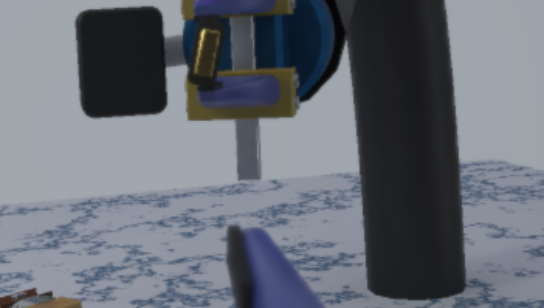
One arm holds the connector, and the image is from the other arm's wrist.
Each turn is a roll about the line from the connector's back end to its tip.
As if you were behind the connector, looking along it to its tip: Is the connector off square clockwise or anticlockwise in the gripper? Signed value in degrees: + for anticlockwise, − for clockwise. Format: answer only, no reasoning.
14
